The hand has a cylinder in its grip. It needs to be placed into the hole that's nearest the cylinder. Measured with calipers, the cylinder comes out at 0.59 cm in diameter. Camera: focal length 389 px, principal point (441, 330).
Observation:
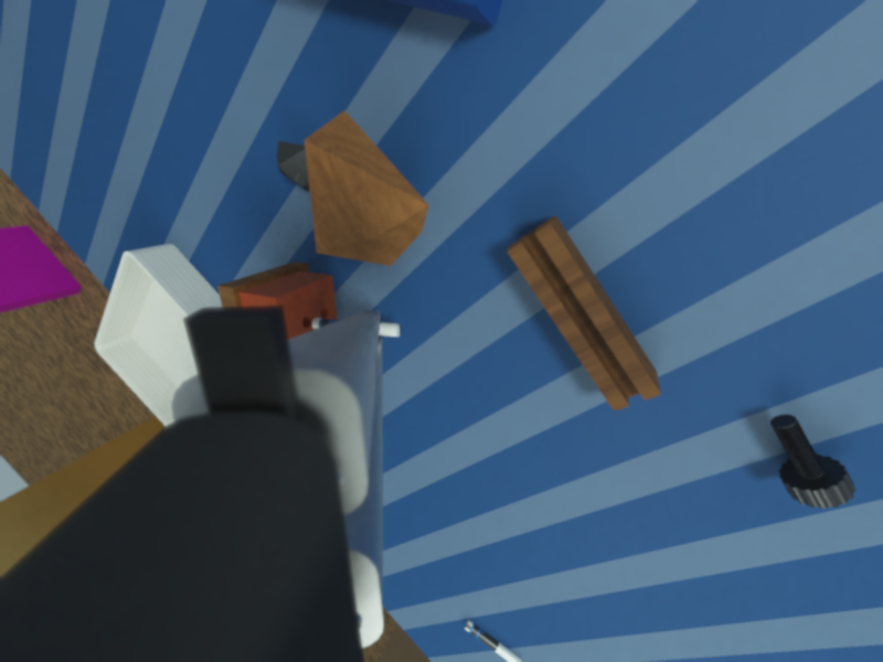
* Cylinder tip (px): (315, 324)
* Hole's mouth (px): (307, 321)
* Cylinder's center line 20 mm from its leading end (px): (353, 326)
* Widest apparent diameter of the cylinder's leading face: 12 px
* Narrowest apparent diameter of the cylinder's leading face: 7 px
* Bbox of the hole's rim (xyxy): [302, 315, 311, 328]
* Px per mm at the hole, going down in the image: 2.1
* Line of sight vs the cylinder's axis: 57°
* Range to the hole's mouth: 19.7 cm
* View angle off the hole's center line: 50°
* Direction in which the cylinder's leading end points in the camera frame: [-0.96, -0.07, 0.26]
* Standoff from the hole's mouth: 3 mm
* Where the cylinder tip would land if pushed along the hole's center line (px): (310, 323)
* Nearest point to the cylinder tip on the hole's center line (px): (312, 322)

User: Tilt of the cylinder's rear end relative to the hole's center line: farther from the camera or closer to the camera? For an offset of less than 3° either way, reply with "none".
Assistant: Farther

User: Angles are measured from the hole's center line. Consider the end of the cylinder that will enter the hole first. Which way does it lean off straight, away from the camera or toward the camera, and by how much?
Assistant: Toward the camera, 5°

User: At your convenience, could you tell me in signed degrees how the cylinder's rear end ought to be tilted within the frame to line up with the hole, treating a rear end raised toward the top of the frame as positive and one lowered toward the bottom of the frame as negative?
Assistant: -5°

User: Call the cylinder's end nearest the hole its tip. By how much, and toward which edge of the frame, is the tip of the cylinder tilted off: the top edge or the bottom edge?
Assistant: 5° toward the bottom edge

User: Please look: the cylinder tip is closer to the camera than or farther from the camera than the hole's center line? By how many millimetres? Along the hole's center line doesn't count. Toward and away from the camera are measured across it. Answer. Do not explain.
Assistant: 2 mm farther
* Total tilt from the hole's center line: 7°
